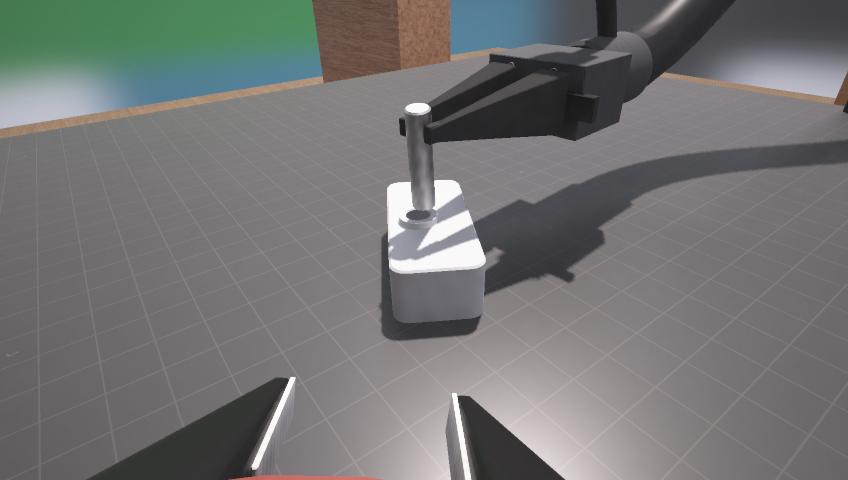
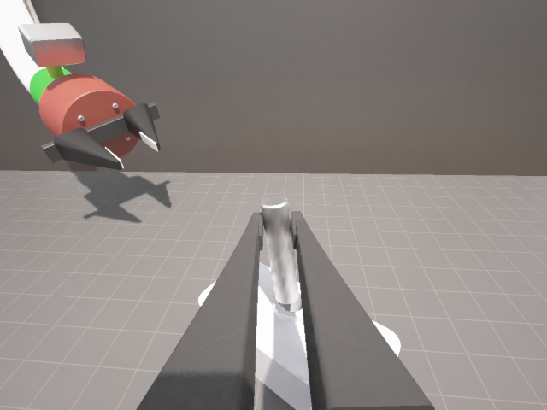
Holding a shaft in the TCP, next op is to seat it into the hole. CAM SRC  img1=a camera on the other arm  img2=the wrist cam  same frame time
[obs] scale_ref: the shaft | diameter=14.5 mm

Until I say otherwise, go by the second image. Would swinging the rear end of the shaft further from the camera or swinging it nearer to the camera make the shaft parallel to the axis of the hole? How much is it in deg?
7° nearer
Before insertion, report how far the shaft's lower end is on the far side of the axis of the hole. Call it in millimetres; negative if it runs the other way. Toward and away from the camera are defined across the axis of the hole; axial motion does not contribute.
-2.5
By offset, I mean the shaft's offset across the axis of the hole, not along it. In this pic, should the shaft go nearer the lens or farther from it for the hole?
Farther
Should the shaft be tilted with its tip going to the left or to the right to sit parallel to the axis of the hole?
Left
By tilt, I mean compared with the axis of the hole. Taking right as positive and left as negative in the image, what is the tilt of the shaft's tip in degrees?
6°
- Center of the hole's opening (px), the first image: (417, 213)
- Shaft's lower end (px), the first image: (424, 205)
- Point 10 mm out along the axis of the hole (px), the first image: (417, 199)
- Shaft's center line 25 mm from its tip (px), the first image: (421, 170)
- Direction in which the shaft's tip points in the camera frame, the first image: [0.06, 0.76, 0.65]
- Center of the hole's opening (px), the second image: (292, 300)
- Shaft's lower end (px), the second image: (287, 296)
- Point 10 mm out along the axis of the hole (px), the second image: (292, 289)
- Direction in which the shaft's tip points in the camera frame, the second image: [0.13, 0.91, 0.40]
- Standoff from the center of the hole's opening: 6.5 mm
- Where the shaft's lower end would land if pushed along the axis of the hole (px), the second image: (287, 303)
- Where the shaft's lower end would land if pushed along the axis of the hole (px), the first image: (424, 214)
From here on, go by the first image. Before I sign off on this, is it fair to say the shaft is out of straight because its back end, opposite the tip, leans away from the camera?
No
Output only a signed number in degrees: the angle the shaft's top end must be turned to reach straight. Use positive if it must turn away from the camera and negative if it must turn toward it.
9
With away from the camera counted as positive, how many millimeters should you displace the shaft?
1.1 mm
